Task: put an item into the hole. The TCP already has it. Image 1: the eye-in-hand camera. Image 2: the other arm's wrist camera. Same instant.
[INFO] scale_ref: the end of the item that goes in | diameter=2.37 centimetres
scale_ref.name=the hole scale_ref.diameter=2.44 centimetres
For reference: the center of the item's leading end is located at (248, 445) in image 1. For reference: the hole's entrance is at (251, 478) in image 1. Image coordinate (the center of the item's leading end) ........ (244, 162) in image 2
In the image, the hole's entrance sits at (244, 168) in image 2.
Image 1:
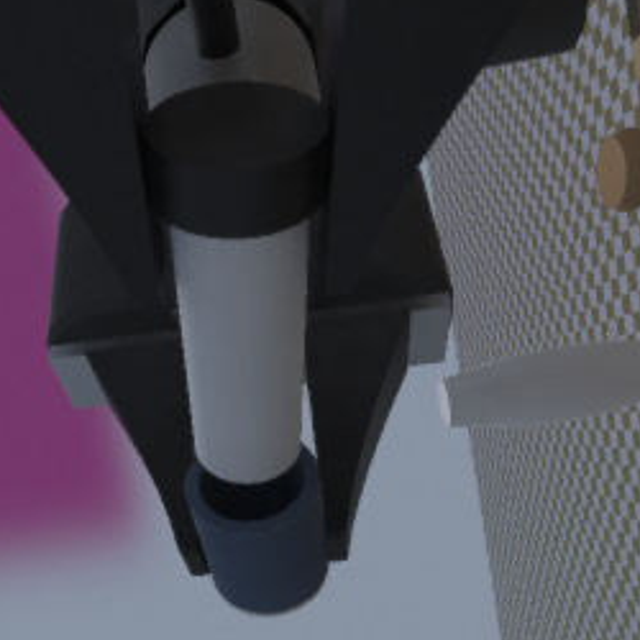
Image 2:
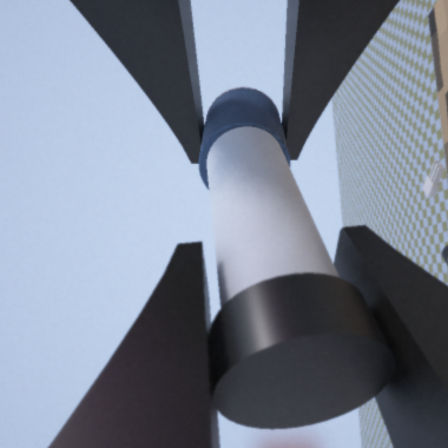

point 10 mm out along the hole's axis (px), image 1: (245, 448)
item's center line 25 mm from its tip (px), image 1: (244, 361)
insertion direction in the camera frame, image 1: [0.15, 0.64, 0.75]
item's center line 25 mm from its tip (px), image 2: (257, 208)
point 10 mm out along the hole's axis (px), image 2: (245, 183)
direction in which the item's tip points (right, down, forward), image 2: [-0.13, -0.63, 0.76]
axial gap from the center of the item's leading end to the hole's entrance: 0.0055 m
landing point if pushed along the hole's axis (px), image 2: (244, 153)
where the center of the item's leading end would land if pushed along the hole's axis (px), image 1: (251, 461)
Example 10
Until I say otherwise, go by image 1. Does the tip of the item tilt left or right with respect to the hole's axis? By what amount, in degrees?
6.2° left
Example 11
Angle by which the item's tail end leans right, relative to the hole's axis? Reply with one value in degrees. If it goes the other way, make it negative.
6.2
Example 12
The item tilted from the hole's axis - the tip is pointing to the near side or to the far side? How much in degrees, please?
1.2° to the far side
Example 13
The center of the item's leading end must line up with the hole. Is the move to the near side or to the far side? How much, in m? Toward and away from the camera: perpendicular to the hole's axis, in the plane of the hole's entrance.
0.0050 m to the near side
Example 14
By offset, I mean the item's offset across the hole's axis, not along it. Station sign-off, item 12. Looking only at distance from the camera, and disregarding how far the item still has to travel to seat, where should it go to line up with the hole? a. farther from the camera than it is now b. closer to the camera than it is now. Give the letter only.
b
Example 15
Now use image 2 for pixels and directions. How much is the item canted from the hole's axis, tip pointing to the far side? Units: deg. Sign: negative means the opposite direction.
-0.5
